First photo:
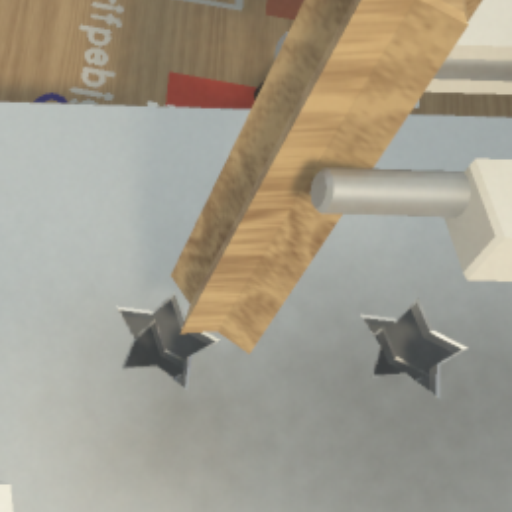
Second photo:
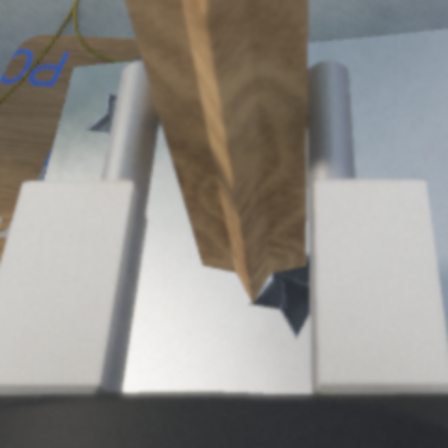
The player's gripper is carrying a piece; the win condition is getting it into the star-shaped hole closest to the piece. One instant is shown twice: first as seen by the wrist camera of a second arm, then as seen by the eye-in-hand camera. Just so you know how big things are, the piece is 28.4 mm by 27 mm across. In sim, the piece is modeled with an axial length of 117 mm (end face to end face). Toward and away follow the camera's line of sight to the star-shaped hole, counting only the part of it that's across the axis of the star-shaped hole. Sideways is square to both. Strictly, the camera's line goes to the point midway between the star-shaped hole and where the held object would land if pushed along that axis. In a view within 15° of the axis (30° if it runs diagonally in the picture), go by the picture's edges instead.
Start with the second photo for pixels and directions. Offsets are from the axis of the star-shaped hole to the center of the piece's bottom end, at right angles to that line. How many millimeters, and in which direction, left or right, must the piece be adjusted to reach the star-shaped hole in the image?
6.5 mm, right
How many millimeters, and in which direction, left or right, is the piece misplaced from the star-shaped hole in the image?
6.5 mm, left
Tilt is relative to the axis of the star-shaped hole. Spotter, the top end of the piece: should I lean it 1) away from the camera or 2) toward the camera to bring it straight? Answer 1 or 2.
1
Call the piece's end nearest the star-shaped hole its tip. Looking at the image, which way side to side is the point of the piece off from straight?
Left
